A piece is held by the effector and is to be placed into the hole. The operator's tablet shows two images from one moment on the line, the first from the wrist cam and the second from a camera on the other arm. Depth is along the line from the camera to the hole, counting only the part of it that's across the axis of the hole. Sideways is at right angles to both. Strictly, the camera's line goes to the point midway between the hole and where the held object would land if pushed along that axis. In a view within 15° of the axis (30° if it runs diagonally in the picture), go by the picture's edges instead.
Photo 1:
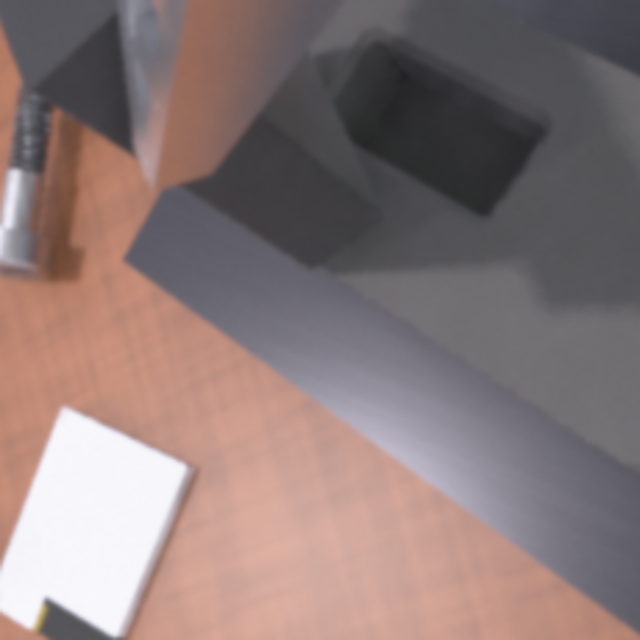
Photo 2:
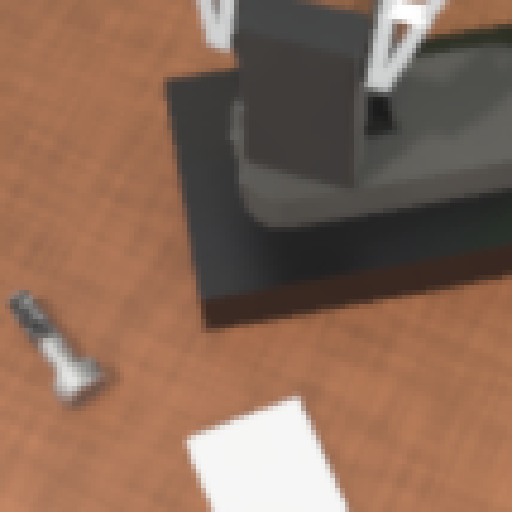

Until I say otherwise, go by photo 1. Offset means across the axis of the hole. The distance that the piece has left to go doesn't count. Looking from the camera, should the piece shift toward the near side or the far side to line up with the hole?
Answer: Near side
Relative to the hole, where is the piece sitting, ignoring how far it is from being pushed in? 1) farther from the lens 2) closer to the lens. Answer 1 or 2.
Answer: 1
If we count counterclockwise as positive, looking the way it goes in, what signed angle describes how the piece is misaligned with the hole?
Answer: -28°
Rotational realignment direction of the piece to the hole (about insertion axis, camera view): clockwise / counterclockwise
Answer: counterclockwise
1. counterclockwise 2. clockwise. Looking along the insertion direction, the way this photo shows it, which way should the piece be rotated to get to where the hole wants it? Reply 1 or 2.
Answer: 1
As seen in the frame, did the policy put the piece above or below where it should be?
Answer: Below
